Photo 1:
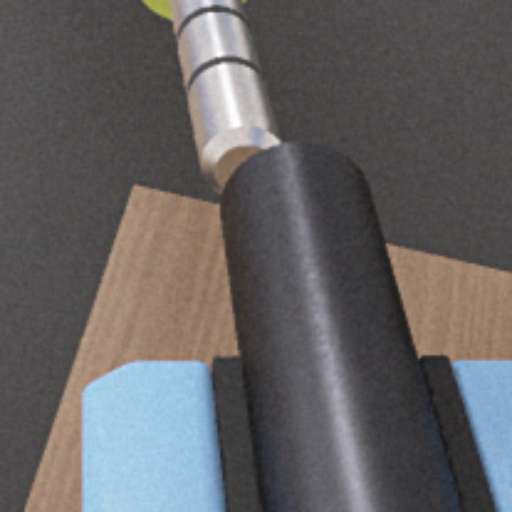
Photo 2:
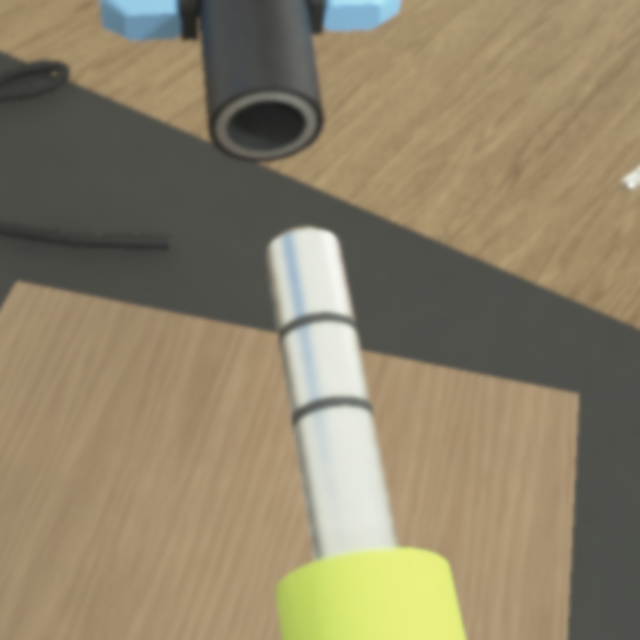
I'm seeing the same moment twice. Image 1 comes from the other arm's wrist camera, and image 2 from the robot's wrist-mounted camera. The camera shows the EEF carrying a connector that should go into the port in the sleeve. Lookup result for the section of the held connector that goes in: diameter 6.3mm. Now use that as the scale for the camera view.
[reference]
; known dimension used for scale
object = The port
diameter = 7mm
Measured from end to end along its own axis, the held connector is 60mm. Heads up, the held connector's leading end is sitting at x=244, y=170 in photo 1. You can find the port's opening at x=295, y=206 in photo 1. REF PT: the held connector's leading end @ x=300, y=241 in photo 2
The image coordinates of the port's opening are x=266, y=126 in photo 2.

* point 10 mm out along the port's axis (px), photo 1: x=276, y=115
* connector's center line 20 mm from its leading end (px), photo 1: x=209, y=22
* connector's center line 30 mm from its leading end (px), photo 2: x=361, y=582
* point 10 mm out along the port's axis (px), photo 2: x=276, y=219
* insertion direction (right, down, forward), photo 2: [-0.05, -0.82, 0.57]
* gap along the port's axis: 9.4 mm
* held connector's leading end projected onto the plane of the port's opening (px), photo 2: x=289, y=155
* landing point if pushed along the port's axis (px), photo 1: x=259, y=259

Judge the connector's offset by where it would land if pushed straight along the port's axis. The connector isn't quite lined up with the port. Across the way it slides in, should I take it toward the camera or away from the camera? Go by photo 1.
toward

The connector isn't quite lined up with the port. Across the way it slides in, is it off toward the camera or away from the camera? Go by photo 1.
away

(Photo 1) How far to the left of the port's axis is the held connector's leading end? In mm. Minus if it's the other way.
3.1

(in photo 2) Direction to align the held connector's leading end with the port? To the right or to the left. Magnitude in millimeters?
left, 1.8 mm

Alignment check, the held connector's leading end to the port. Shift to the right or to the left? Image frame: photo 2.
left
